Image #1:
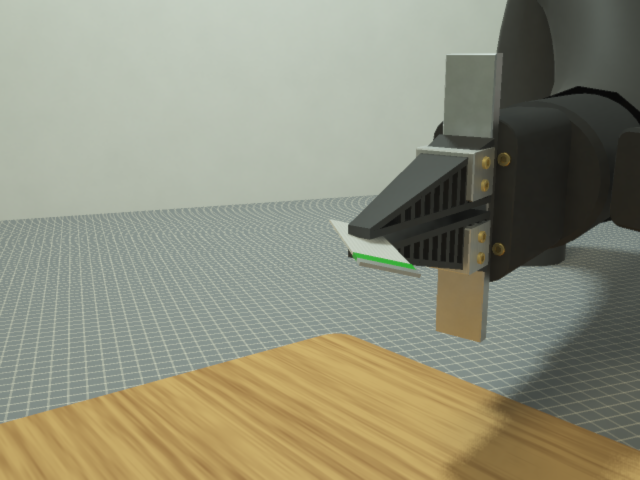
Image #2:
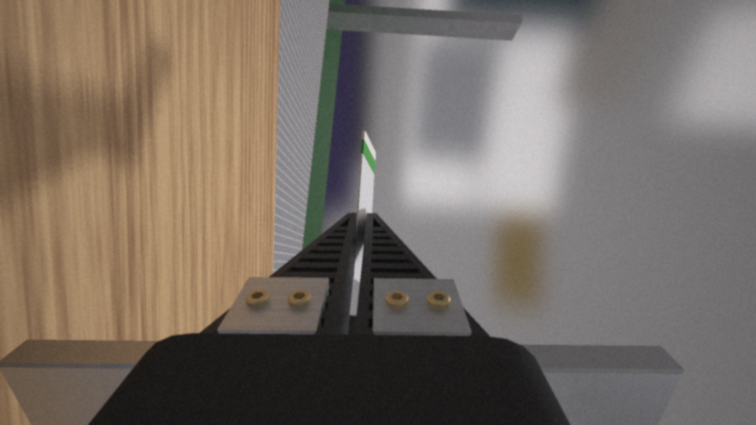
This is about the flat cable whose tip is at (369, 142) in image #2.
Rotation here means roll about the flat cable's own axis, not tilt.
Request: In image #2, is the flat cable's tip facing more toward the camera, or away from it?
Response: away

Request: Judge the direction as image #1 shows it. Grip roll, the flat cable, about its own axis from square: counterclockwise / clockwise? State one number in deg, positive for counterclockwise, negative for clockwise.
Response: -14.4

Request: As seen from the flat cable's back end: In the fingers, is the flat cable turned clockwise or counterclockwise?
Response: counterclockwise
